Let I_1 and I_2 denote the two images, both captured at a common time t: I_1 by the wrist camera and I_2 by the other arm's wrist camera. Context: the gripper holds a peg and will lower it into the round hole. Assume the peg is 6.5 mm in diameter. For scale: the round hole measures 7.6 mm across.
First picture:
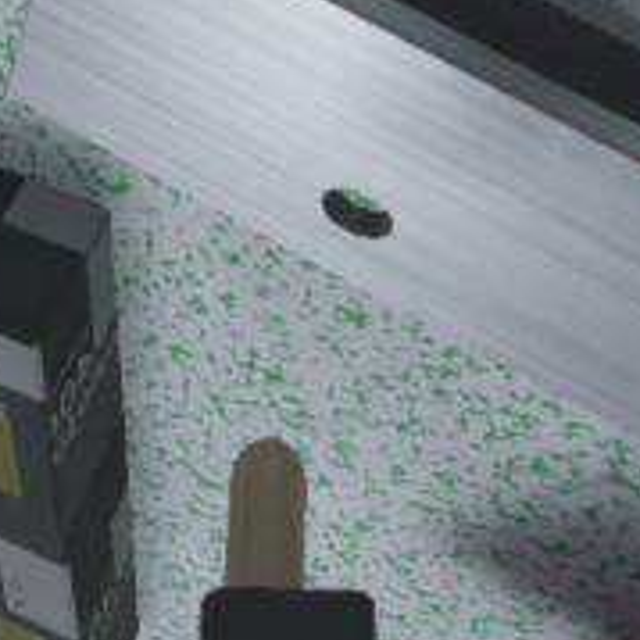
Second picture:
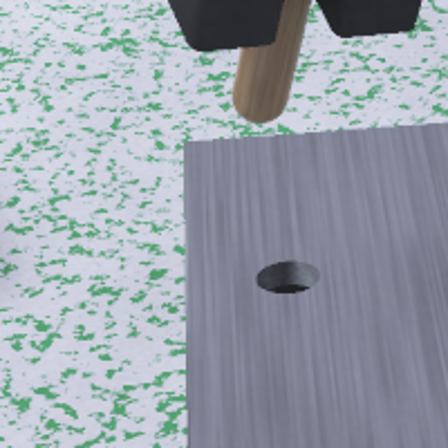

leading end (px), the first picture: [269, 443]
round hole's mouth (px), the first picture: [357, 213]
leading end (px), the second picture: [255, 115]
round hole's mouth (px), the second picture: [288, 277]
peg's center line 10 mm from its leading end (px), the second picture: [270, 49]
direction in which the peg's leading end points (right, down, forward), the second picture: [-0.21, 0.75, 0.63]
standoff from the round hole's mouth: 2.14 cm
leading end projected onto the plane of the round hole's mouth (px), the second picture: [266, 279]
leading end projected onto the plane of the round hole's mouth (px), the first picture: [349, 225]
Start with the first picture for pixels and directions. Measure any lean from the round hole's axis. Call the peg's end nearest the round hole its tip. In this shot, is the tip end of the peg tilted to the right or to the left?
It's tilted to the left.
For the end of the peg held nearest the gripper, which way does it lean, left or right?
right
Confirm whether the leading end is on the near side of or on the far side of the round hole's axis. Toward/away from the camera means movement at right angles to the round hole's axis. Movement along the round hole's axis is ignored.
far side
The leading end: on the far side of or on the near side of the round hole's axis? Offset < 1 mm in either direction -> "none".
far side
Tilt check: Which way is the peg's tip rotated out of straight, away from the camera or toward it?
The tip is rotated 11° away from the camera.
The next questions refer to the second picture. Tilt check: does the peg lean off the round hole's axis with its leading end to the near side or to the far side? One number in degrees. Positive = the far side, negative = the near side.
17
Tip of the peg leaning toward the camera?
No
